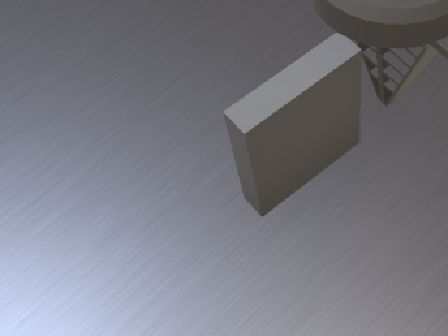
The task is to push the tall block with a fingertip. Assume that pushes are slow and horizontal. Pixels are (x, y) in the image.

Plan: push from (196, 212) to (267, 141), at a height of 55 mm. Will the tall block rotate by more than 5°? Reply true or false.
false
